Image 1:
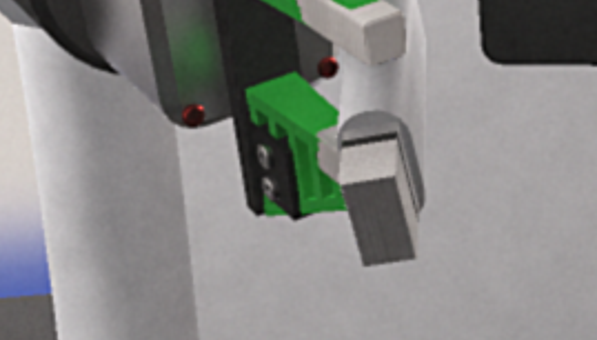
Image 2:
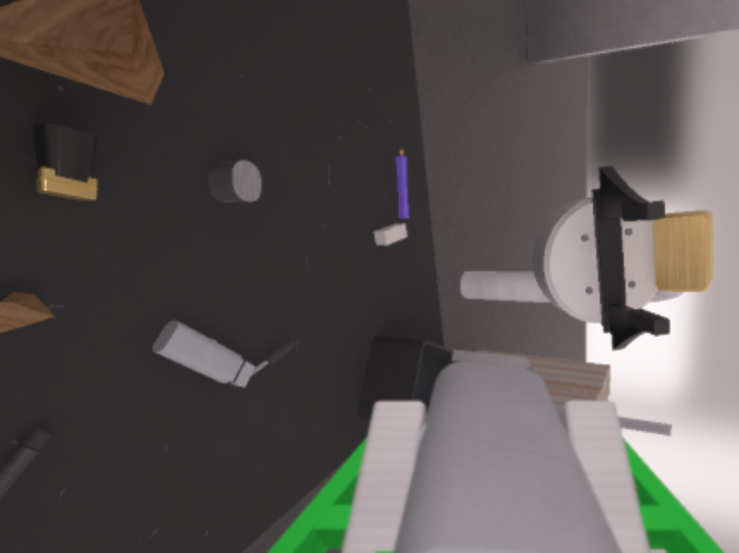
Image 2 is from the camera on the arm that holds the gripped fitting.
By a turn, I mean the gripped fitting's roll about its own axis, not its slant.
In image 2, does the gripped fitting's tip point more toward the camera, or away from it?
Away
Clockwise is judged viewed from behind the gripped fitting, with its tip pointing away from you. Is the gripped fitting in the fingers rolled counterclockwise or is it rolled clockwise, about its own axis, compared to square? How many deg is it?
7° clockwise
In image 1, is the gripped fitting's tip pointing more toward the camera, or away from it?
Toward
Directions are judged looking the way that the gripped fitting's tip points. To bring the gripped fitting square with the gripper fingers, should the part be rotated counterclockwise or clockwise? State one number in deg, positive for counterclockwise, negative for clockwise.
7
